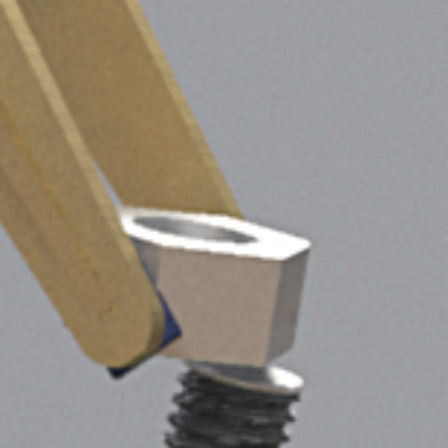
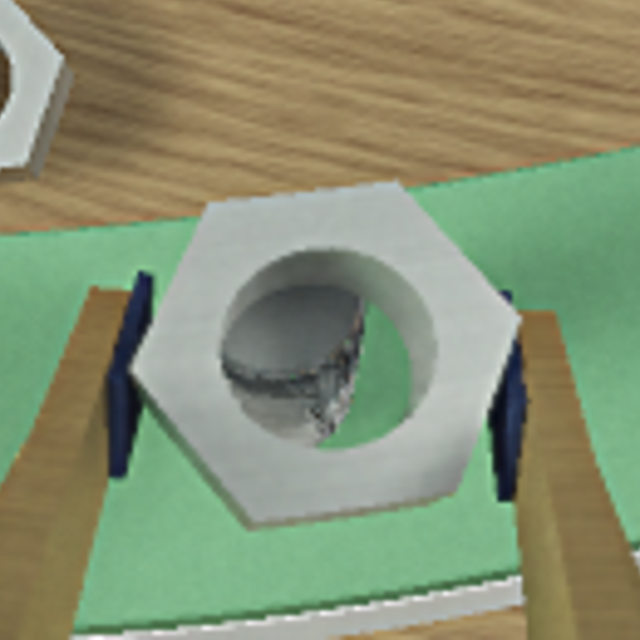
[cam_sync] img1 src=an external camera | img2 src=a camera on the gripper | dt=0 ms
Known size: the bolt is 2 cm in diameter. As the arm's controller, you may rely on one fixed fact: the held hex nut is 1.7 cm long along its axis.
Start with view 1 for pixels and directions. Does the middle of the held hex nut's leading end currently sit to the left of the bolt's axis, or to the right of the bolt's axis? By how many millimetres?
Left, 11 mm
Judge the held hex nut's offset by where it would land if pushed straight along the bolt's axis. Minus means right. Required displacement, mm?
-11 mm
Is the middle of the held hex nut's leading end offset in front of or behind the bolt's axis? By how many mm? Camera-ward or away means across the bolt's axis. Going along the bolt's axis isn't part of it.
0 mm
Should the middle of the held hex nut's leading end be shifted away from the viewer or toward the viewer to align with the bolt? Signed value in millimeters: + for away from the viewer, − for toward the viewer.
0
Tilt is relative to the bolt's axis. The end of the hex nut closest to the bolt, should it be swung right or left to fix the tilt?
It should be swung left.
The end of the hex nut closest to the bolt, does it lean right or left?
It leans right.
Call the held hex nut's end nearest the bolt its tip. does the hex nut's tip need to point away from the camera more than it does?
no
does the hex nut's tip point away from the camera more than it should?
yes
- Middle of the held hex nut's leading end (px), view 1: (179, 338)
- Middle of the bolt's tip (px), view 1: (244, 368)
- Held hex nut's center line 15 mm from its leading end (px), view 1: (194, 243)
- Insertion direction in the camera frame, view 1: [-0.25, 0.97, 0.07]
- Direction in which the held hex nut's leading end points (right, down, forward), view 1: [-0.17, 0.98, 0.11]
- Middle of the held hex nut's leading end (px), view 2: (314, 375)
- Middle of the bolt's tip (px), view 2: (276, 292)
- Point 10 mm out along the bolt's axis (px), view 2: (274, 265)
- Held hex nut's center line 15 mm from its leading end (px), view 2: (327, 351)
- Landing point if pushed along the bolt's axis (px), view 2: (313, 379)
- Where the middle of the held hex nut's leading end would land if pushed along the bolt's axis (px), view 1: (176, 351)
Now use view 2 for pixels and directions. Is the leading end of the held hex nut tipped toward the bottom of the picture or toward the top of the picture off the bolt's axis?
Up
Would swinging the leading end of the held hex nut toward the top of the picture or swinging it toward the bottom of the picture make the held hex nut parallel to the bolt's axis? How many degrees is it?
Down, 4°
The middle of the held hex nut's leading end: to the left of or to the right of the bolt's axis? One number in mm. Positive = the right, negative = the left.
4
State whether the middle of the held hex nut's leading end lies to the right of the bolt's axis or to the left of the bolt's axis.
Right
